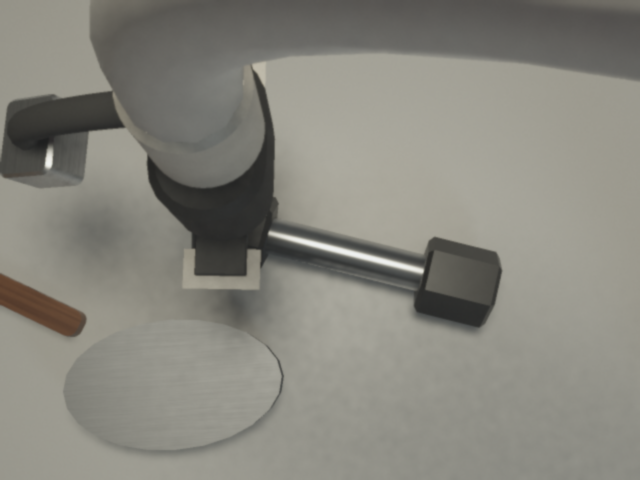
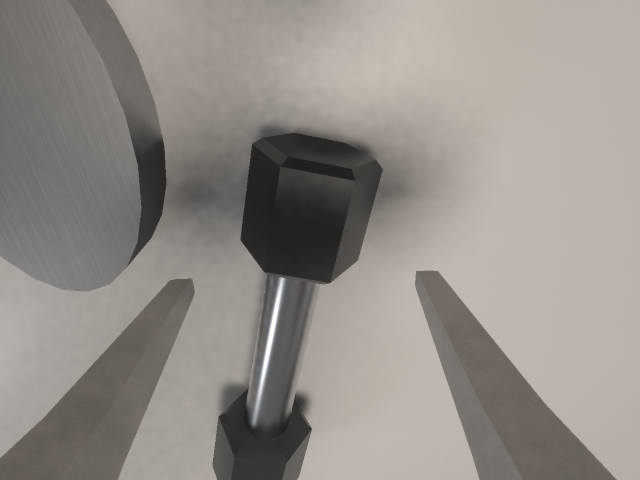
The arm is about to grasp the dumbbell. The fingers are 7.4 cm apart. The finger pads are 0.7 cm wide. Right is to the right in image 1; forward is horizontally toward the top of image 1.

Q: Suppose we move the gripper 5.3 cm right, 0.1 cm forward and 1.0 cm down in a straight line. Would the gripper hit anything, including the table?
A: No.
